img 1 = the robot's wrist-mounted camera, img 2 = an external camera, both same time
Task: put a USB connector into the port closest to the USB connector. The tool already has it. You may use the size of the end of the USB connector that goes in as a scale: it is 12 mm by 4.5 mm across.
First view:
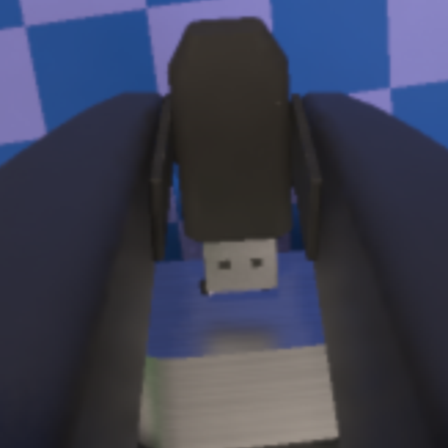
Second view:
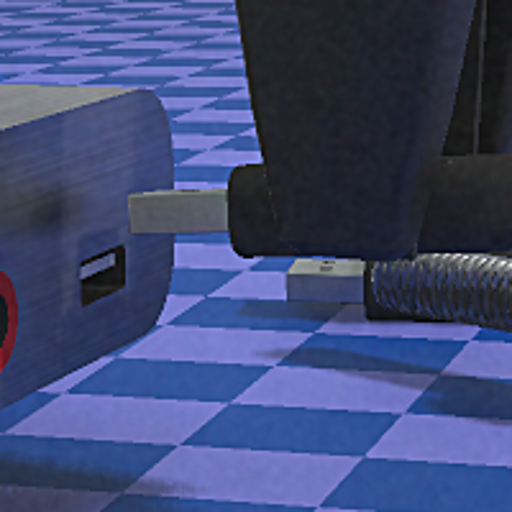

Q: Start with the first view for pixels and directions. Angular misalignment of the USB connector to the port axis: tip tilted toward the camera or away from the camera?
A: away
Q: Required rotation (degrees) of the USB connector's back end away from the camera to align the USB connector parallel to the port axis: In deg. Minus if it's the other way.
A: 4
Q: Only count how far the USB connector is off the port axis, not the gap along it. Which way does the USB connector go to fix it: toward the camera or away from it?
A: Away from the camera, 7 mm.
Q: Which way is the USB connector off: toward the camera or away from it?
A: Toward the camera, 7 mm.
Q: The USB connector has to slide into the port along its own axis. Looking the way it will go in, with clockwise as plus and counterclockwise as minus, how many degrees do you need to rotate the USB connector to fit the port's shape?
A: -6°
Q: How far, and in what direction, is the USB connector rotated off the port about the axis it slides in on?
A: 6 degrees clockwise
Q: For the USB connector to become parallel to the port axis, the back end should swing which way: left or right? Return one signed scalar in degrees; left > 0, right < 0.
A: -2
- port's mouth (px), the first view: x=234, y=284
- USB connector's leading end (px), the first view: x=242, y=282
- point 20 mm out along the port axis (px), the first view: x=232, y=187
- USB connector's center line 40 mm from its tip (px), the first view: x=227, y=66
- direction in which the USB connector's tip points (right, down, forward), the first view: [0.06, 0.88, 0.46]
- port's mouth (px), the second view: x=103, y=274
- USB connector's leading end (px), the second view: x=146, y=212
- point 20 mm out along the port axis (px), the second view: x=273, y=285
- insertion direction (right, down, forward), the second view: [-0.92, -0.02, 0.40]
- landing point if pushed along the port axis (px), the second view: x=100, y=210
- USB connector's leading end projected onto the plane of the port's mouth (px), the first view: x=242, y=308
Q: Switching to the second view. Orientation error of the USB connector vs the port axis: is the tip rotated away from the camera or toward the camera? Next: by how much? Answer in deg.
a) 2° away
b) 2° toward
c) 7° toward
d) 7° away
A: b
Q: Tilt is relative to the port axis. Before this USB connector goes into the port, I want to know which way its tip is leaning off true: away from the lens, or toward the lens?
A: Toward the lens
